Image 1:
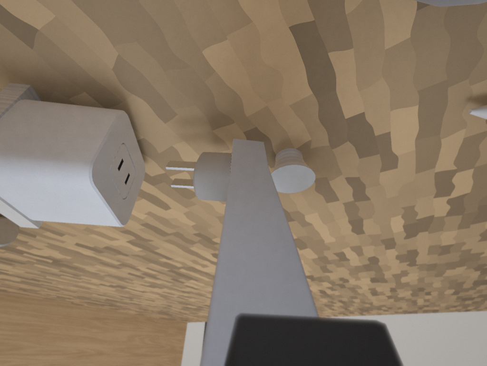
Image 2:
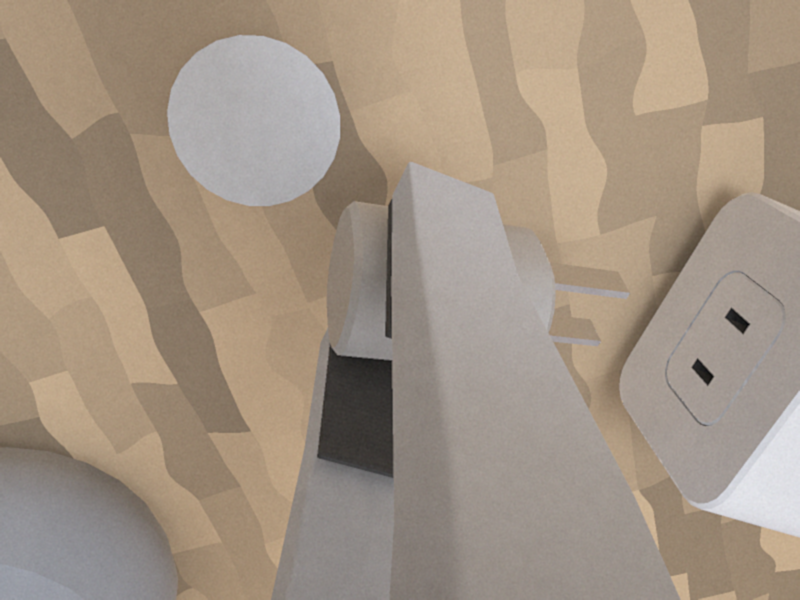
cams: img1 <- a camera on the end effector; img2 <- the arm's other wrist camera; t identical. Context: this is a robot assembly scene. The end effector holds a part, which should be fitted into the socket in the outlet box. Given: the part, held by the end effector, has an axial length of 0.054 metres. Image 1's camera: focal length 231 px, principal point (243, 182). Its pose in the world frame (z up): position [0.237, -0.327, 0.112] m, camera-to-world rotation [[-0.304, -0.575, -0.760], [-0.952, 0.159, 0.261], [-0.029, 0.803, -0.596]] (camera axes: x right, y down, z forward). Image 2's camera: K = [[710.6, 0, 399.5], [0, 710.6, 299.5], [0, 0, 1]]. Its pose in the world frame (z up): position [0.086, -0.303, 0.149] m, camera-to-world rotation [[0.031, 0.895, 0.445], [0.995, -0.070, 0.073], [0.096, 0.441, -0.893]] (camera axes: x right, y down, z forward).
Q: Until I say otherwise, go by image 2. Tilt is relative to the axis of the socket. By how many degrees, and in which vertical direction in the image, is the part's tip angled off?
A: 11° up

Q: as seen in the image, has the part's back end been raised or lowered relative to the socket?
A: it's been lowered.

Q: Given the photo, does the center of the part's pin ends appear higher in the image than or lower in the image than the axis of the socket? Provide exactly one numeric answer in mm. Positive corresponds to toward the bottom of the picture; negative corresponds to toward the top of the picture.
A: 0.5

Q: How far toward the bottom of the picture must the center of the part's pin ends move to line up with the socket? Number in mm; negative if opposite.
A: -0.5

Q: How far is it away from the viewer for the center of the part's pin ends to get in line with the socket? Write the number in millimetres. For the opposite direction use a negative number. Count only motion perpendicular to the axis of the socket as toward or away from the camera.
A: -1.3

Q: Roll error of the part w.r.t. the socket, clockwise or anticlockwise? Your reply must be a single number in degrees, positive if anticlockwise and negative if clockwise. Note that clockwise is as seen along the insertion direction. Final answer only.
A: -14
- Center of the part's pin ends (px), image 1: (170, 173)
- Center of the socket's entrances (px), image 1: (124, 172)
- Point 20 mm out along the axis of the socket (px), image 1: (160, 175)
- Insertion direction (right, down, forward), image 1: [-0.99, -0.09, -0.08]
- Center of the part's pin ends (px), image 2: (609, 309)
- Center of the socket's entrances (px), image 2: (719, 346)
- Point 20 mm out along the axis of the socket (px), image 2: (637, 317)
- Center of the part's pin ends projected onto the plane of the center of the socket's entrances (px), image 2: (714, 347)
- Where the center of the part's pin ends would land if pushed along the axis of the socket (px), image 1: (124, 169)

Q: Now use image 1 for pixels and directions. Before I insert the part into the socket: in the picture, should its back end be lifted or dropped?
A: Dropped

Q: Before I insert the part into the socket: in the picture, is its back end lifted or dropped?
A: Lifted
